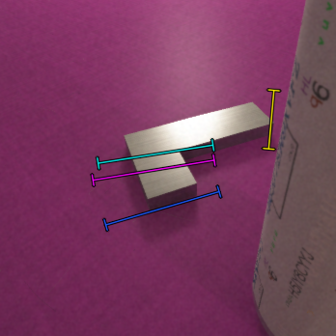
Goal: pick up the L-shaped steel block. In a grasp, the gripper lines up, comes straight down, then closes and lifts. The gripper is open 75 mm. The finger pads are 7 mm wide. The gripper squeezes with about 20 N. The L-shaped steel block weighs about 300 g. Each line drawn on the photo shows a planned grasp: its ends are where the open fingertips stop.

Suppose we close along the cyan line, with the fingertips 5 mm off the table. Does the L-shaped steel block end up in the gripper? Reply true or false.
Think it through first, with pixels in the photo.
Open fingertips: [98, 163] and [212, 145]
Way in: a finger hits the L-shaped steel block at [213, 136].
Answer: false
